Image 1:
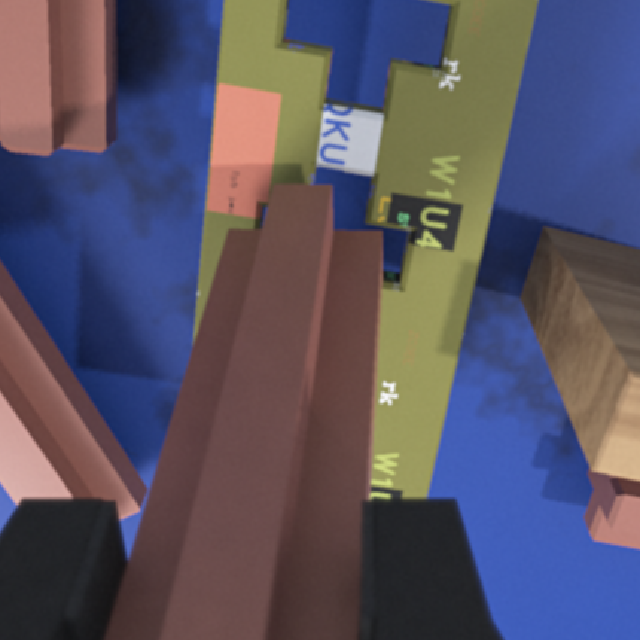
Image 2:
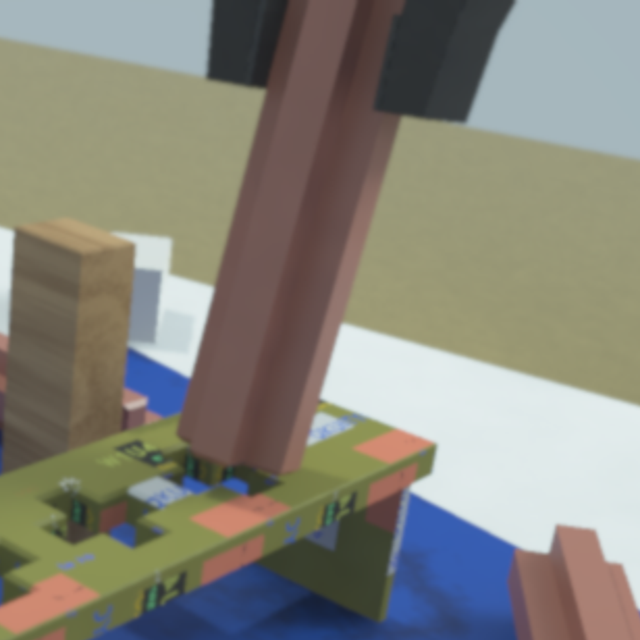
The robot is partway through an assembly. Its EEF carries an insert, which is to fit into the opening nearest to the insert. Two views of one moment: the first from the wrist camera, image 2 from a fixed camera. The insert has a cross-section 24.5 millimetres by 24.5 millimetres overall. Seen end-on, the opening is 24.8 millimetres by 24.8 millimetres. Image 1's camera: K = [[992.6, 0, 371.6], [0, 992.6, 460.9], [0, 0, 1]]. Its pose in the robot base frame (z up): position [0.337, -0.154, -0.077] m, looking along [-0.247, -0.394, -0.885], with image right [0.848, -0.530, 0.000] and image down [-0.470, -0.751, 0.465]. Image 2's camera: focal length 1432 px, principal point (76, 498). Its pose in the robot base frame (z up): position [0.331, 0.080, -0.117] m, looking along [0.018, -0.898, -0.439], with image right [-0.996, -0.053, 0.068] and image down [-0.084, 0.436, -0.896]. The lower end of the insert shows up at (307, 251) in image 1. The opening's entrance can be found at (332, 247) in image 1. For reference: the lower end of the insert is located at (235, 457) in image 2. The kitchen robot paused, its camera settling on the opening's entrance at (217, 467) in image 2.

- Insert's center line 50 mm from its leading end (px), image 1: (272, 452)
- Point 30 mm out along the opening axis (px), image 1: (325, 306)
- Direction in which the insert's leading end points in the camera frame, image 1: [0.04, -0.66, 0.75]
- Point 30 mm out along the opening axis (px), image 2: (234, 329)
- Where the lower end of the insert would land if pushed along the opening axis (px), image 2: (233, 474)
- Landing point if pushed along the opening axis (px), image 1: (308, 244)
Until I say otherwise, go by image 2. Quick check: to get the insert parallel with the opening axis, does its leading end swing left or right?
Right
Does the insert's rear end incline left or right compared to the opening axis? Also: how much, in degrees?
Right, 8°
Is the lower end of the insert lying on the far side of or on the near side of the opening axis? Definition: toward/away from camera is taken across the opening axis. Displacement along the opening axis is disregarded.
Near side
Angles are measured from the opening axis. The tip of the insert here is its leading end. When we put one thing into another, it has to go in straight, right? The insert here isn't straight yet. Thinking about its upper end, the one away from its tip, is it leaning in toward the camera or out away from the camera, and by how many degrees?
Out away from the camera, 11 degrees.
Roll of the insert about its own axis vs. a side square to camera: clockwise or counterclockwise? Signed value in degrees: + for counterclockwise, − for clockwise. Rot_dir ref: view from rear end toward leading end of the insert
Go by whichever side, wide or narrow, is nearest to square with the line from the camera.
-24
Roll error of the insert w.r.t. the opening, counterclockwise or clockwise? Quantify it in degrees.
Counterclockwise, 10°
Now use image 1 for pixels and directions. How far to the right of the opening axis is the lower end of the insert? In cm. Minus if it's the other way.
-0.40
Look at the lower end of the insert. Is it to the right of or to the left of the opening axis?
Left
